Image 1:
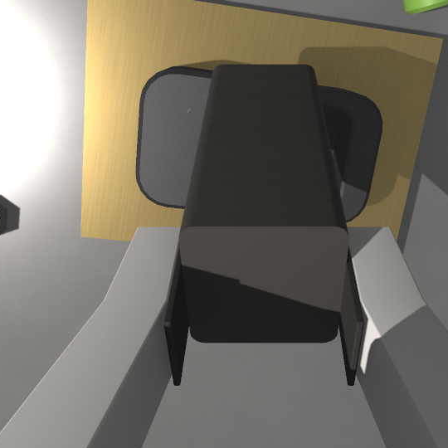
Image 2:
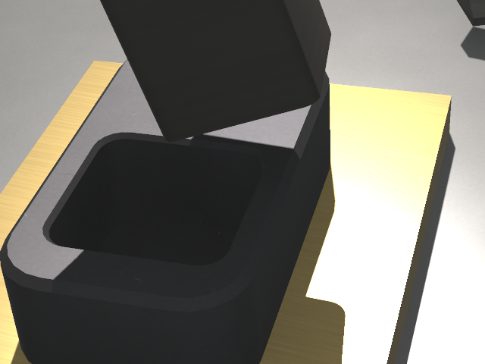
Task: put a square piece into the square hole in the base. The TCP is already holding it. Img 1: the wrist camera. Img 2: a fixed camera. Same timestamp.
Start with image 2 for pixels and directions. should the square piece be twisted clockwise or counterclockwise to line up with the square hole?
clockwise
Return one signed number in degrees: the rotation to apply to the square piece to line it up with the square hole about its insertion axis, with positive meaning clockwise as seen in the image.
9
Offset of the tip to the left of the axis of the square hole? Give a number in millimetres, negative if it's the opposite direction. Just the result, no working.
-19.6
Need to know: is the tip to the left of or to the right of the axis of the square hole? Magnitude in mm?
19.6 mm right
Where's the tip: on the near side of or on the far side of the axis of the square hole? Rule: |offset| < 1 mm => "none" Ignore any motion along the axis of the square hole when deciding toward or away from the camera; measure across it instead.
Far side
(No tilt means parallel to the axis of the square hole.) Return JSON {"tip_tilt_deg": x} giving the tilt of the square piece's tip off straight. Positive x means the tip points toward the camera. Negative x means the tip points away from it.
{"tip_tilt_deg": 8}
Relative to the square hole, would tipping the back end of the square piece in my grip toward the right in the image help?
Yes
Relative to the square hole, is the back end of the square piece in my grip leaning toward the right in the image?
No
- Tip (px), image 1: (263, 112)
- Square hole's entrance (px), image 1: (298, 155)
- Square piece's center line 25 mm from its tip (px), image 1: (263, 151)
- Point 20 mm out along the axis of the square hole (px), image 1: (307, 167)
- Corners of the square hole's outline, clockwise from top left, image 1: (256, 98), (355, 111), (337, 207), (243, 196)
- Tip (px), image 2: (250, 84)
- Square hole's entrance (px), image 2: (159, 193)
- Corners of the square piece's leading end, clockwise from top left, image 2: (190, 67), (332, 27), (319, 103), (161, 144)
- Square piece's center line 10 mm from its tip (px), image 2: (231, 39)
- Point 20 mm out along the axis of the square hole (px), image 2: (147, 108)
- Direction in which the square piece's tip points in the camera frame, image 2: [0.35, 0.81, 0.47]
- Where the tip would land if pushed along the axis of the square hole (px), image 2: (254, 154)
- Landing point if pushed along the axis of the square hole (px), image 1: (260, 106)
